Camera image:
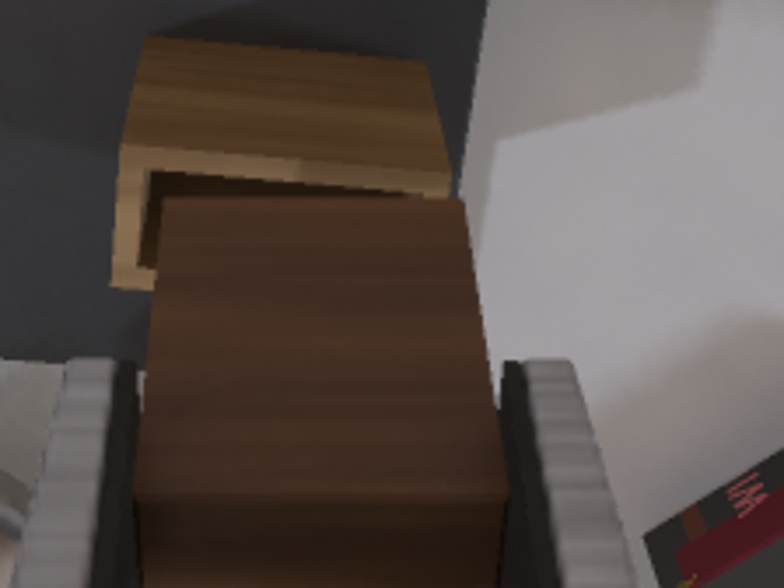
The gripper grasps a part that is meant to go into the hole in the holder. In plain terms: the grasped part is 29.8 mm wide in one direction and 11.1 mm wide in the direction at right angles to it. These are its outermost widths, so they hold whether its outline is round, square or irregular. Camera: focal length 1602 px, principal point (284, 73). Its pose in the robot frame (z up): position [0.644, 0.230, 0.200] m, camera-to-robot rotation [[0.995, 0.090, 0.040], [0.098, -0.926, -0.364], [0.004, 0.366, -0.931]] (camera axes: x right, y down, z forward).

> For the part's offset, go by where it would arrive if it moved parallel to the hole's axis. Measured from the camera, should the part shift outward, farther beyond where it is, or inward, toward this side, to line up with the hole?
Outward
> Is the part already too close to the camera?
Yes
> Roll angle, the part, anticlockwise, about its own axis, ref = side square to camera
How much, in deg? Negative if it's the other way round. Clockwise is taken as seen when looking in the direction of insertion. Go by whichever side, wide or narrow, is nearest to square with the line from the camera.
-1.6
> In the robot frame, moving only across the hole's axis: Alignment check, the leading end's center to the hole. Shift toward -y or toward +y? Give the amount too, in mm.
6.7 mm -y
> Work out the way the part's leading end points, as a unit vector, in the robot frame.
[-0.02, 0.19, -0.98]
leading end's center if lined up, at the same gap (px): (279, 295)
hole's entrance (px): (278, 230)
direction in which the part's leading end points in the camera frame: [0.00, -0.54, 0.84]
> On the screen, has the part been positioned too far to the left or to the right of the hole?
It has been positioned too far to the right.
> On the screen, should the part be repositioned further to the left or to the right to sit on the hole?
It should be repositioned further to the left.
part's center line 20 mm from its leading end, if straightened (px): (317, 342)
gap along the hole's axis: 14.5 mm
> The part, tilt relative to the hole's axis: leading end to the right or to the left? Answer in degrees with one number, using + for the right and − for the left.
+0.5
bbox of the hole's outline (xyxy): [136, 168, 424, 291]
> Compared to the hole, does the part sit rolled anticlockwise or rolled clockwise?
anticlockwise
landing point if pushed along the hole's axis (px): (310, 178)
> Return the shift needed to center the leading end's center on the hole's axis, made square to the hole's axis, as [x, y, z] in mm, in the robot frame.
[-2.8, -6.7, 0.0]
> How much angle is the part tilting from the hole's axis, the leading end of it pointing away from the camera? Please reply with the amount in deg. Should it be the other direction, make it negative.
-11.1
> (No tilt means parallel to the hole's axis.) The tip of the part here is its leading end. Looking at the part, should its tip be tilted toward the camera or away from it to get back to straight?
away
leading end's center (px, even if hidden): (313, 239)
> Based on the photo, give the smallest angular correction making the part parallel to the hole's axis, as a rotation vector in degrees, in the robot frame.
[-11, -1, 0]
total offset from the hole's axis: 7.3 mm
